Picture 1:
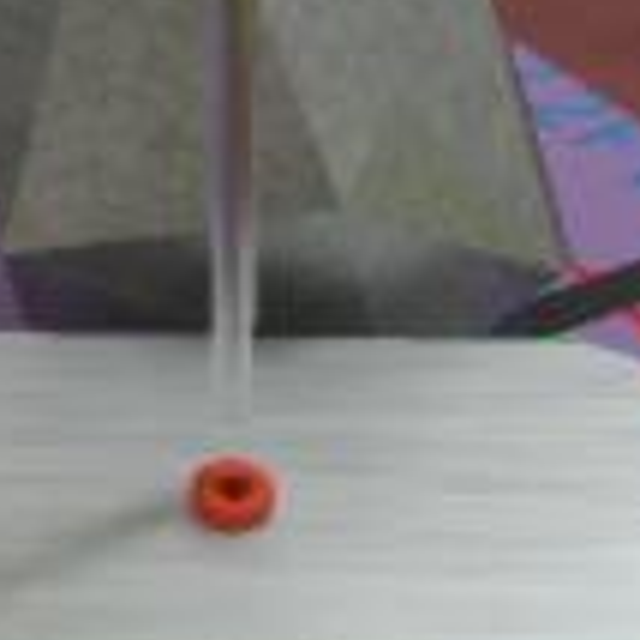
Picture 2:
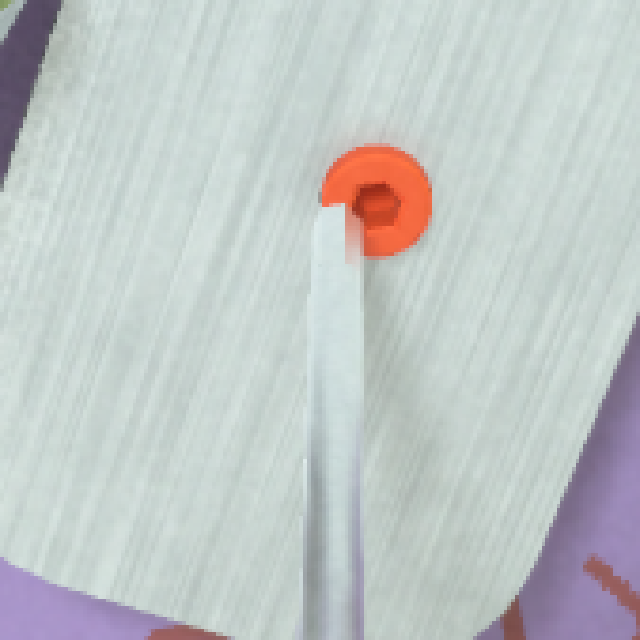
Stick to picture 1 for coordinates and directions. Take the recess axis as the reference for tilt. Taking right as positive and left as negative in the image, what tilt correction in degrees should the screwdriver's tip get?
-3°
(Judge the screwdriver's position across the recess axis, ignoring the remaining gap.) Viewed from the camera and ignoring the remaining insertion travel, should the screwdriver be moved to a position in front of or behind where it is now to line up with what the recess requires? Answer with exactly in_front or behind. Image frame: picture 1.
in_front
